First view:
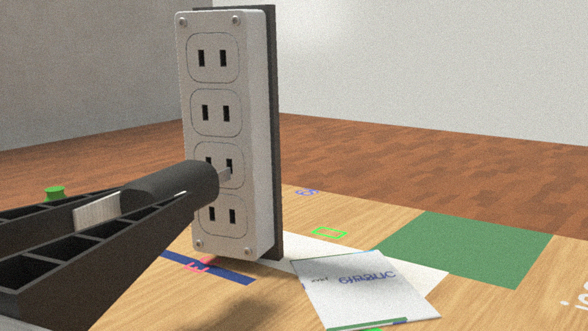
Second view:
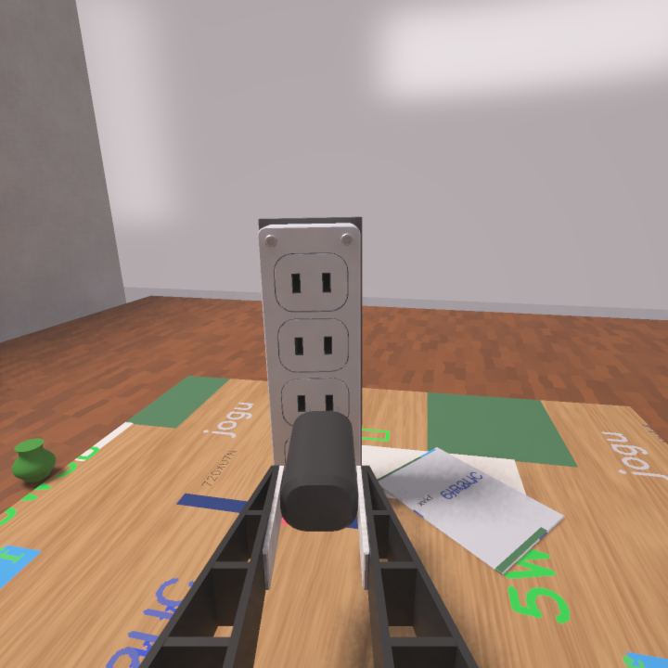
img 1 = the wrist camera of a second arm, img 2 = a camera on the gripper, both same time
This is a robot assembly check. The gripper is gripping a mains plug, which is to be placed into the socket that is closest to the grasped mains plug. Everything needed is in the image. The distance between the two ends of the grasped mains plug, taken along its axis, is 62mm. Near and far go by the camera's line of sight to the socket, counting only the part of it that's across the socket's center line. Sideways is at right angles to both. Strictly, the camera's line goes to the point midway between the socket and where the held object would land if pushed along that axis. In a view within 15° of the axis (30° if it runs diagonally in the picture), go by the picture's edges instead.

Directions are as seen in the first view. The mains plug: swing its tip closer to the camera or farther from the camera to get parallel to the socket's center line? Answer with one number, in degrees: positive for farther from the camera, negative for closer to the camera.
+1
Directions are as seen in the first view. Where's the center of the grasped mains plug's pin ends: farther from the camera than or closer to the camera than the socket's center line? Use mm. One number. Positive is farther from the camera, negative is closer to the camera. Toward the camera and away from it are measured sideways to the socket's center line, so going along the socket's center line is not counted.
-2.7
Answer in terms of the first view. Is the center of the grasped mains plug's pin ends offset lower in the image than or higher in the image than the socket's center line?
Lower
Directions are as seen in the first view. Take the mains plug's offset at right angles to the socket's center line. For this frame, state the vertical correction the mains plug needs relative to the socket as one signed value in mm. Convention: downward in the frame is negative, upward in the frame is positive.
+3.0 mm
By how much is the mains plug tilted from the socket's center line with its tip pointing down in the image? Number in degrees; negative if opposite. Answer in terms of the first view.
0
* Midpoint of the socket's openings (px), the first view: (218, 165)
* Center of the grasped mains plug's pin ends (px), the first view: (219, 171)
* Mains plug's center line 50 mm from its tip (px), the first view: (156, 200)
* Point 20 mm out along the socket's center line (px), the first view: (197, 175)
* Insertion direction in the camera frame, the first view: [0.41, -0.24, 0.88]
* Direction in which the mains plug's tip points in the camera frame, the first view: [0.42, -0.24, 0.88]
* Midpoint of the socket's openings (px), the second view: (315, 403)
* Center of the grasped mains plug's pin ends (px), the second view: (323, 412)
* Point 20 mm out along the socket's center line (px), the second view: (314, 425)
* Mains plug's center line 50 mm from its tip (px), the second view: (320, 484)
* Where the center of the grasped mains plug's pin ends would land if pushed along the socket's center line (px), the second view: (323, 406)
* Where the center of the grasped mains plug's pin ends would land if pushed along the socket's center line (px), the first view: (225, 168)
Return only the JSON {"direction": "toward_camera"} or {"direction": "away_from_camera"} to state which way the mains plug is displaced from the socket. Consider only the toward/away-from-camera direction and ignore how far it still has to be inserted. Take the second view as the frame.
{"direction": "away_from_camera"}
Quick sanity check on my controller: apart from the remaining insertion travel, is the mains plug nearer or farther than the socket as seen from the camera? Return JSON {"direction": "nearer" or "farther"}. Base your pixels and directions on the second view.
{"direction": "farther"}
